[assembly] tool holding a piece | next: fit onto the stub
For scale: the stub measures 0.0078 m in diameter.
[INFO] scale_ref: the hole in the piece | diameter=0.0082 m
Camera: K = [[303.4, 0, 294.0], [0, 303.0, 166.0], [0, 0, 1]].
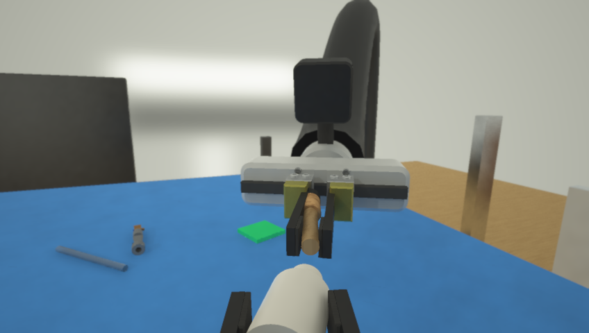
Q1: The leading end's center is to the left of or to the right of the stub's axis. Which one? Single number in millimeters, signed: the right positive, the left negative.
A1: -1
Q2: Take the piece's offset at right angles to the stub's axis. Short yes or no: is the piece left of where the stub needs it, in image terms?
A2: Yes
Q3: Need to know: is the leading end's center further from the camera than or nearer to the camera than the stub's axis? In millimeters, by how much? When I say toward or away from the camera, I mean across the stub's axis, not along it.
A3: 2 mm further
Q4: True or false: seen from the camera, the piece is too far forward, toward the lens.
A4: False
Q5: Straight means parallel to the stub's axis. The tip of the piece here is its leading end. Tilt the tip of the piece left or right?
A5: Left
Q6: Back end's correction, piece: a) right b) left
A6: a
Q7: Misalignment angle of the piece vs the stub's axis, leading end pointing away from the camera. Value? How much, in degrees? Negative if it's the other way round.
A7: 0
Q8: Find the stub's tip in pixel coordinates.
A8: [310, 247]
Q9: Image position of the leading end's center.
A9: [306, 279]
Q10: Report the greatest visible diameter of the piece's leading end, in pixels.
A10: 34
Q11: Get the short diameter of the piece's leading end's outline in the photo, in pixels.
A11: 29
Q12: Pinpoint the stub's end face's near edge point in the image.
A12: [310, 238]
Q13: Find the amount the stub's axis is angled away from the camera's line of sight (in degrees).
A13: 28
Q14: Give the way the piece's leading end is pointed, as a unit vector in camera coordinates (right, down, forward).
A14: [0.23, -0.21, 0.95]
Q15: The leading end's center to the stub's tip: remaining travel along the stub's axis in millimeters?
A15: 21 mm
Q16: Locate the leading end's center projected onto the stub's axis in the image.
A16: [310, 274]
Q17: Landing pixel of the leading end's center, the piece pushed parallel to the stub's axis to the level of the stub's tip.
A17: [307, 251]
